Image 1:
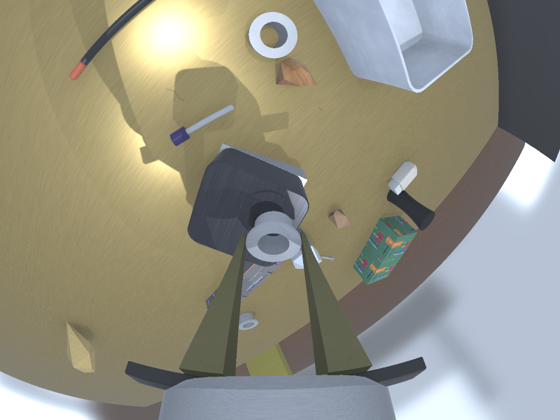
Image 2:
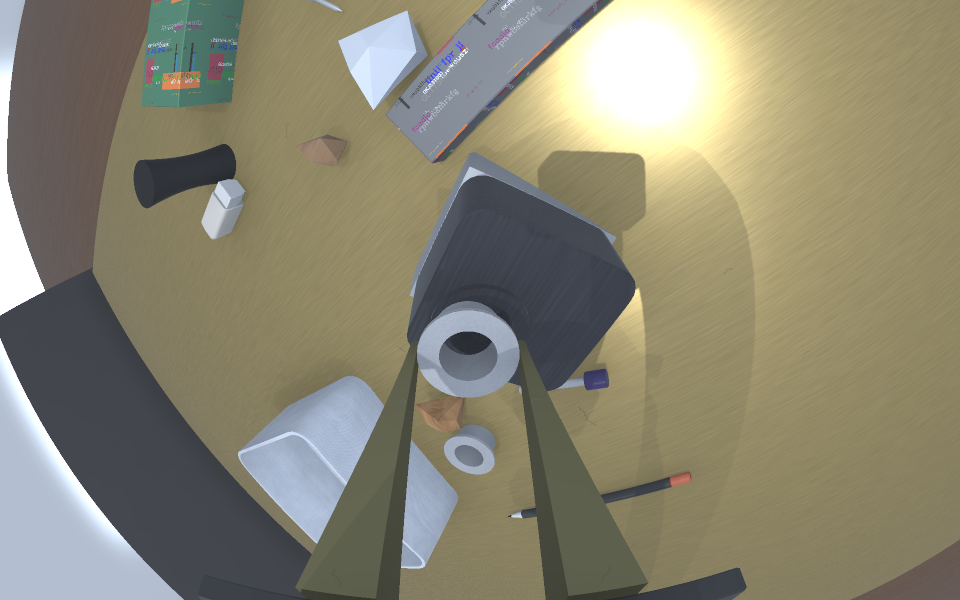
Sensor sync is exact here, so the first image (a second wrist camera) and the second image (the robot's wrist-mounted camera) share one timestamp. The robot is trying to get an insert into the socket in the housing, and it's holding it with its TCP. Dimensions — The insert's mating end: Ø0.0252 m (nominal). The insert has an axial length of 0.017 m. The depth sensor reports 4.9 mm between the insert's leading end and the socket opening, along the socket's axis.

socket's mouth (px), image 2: (480, 330)
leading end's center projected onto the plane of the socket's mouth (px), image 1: (273, 222)
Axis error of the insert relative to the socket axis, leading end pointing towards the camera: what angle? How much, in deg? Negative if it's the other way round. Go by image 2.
-10.5
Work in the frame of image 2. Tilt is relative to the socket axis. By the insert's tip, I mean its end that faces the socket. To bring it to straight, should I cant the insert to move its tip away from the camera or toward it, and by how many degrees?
Tip toward the camera, 10.5°
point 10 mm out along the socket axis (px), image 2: (481, 348)
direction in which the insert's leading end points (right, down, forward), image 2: [-0.03, -0.41, 0.91]
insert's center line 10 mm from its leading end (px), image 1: (273, 236)
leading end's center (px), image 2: (467, 332)
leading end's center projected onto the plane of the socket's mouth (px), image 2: (467, 324)
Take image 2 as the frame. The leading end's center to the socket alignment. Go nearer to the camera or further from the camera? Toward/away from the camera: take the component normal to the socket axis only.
further
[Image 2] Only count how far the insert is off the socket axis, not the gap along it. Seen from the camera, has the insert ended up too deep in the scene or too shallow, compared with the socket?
Too shallow
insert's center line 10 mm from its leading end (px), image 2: (468, 346)
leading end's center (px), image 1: (273, 225)
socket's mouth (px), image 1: (266, 218)
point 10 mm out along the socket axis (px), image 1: (266, 226)
